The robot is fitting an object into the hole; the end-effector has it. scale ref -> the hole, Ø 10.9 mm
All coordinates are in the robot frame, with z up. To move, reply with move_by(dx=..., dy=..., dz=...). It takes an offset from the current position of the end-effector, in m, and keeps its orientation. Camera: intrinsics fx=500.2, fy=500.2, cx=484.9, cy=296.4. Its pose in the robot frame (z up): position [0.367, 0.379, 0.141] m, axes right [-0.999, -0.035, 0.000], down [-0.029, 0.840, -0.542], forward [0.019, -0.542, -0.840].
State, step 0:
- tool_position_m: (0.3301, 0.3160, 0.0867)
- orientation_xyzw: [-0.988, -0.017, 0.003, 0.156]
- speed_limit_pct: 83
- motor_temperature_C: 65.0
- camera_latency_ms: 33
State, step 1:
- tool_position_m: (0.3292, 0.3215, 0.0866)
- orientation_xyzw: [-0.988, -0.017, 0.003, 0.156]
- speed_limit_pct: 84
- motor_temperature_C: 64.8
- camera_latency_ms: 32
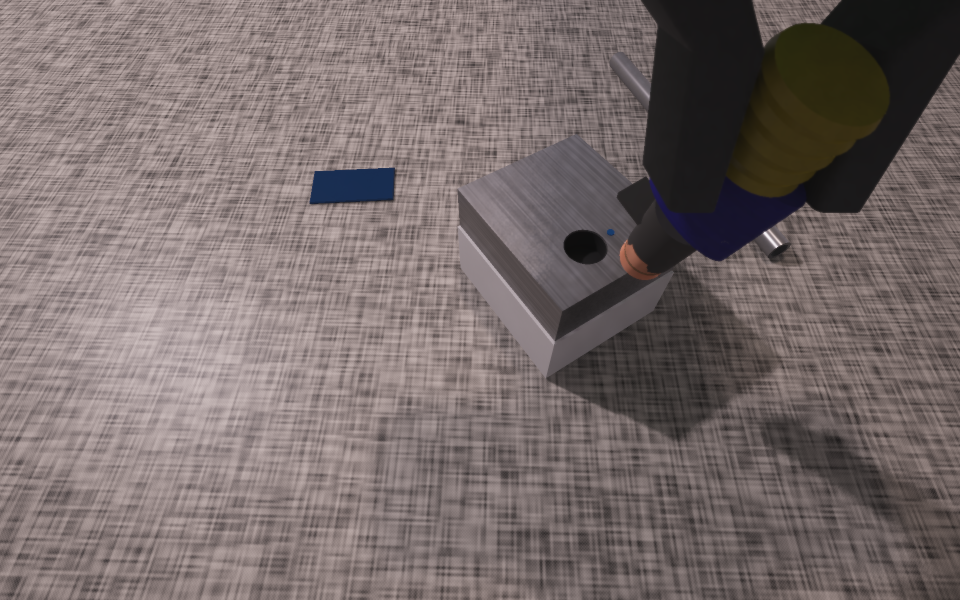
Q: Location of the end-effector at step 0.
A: (0.3301, 0.3160, 0.0867)
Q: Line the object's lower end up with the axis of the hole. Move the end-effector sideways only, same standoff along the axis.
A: move_by(dx=0.0105, dy=-0.0112, dz=0.0000)
